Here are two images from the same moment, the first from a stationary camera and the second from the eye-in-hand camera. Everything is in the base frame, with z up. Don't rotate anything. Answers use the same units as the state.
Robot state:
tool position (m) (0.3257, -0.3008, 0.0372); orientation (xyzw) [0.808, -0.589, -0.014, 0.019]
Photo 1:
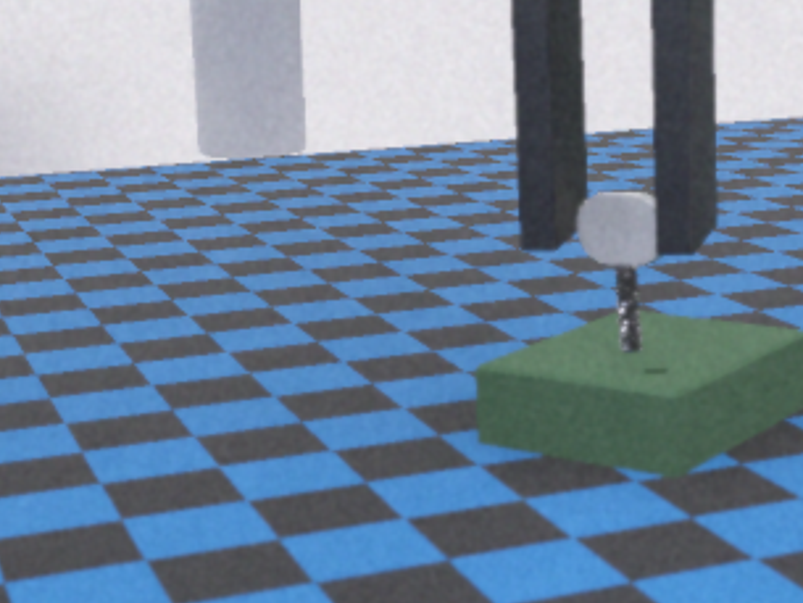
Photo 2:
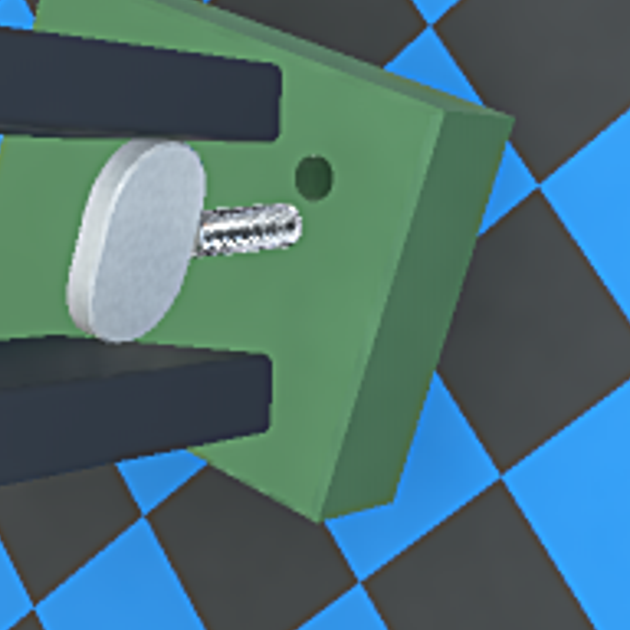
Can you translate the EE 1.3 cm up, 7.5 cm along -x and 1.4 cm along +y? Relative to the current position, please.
(-0.0750, 0.0140, 0.0130)
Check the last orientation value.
[0.808, -0.589, -0.014, 0.019]
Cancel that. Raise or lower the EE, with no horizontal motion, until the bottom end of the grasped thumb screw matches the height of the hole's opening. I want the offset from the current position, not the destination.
(0.0000, 0.0000, -0.0033)
